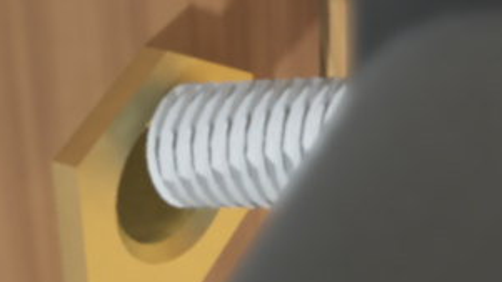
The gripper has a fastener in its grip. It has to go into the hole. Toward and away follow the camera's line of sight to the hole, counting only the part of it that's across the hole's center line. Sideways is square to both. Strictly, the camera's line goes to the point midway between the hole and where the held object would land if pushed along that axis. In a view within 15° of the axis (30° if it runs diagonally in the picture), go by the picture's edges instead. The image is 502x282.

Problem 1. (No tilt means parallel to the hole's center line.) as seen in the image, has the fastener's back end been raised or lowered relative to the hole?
it's been raised.
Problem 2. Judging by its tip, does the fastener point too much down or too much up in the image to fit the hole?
down
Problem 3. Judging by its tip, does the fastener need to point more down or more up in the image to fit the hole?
up
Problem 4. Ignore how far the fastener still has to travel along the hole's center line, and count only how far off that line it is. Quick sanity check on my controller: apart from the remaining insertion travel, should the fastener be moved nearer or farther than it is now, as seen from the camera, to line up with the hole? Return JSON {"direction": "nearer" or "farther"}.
{"direction": "farther"}
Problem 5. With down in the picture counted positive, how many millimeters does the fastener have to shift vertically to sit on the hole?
5 mm
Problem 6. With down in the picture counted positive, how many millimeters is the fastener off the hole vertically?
-5 mm
